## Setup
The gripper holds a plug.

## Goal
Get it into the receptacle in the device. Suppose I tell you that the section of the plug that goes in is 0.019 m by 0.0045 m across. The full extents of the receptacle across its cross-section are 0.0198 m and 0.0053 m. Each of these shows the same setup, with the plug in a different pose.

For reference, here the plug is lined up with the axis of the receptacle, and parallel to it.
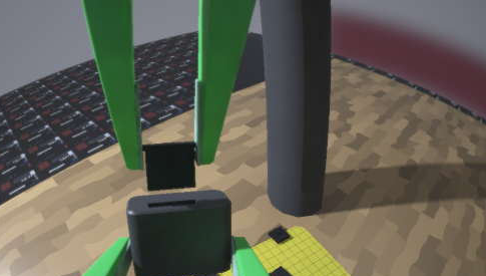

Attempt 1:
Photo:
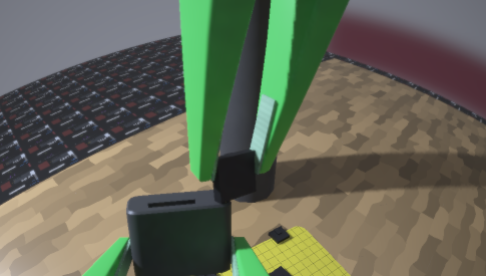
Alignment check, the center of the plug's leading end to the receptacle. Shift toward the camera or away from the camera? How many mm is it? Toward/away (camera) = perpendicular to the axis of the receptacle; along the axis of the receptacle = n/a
toward, 4 mm
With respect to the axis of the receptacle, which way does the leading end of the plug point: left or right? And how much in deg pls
right, 4.6°
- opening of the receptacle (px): (172, 203)
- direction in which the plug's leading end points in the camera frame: [0.10, 0.93, 0.34]
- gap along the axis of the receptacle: 1 mm

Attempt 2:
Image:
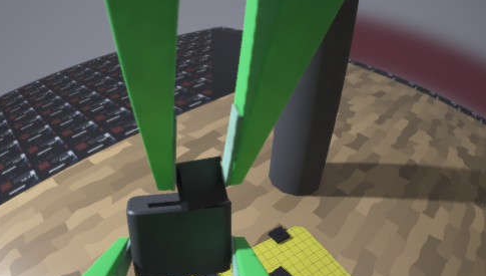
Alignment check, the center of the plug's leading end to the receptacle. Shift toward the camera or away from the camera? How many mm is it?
away, 8 mm
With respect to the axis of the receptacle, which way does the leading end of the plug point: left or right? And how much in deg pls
right, 9.9°
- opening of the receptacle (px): (172, 203)
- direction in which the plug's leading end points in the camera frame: [0.21, 0.98, 0.07]
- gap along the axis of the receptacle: 1 mm

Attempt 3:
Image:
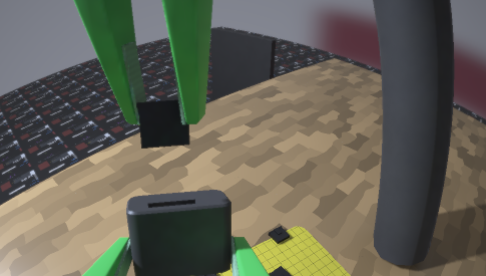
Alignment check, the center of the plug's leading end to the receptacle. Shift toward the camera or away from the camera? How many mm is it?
toward, 3 mm
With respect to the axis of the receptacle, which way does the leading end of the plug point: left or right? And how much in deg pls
right, 0.7°
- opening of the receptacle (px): (172, 203)
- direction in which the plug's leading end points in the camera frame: [0.04, 0.95, 0.31]
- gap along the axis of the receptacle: 23 mm

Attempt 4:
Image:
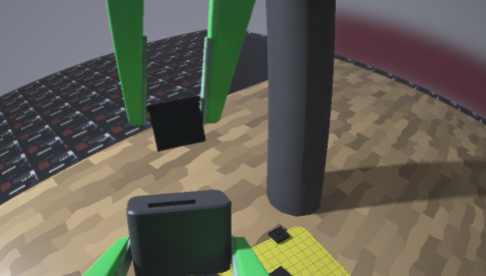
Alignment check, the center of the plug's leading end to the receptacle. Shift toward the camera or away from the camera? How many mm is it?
toward, 1 mm
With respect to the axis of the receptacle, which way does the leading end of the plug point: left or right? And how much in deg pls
right, 8.8°
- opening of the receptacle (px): (172, 203)
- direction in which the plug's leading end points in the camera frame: [0.17, 0.92, 0.36]
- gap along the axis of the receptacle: 23 mm

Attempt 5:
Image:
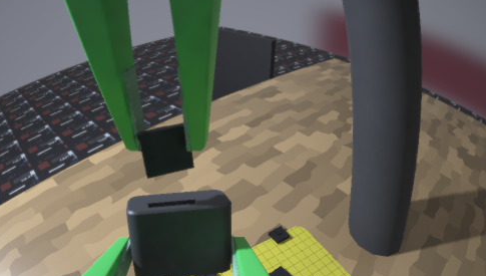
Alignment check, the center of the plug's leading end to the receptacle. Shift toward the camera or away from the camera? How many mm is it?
toward, 2 mm
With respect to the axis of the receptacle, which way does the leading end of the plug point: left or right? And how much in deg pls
right, 6.6°
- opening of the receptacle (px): (172, 203)
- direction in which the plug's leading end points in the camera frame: [0.12, 0.89, 0.45]
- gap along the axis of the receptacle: 13 mm

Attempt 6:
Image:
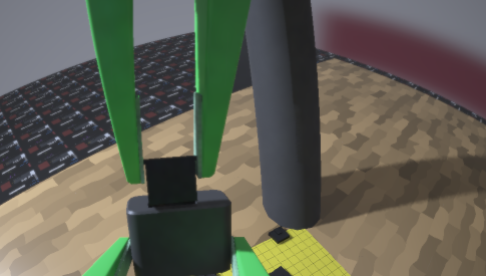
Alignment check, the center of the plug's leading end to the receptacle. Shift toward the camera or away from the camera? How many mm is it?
away, 4 mm
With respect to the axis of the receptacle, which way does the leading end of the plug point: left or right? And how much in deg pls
right, 1.1°
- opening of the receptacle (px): (172, 203)
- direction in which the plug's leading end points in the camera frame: [0.06, 0.98, 0.17]
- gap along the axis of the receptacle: 2 mm

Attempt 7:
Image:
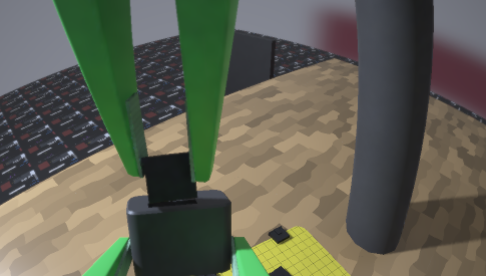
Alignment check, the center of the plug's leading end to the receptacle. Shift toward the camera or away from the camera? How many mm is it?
away, 4 mm
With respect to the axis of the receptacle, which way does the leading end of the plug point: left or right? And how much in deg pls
right, 3.2°
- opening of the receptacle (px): (172, 203)
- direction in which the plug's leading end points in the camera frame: [0.09, 0.97, 0.22]
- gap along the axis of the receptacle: 3 mm
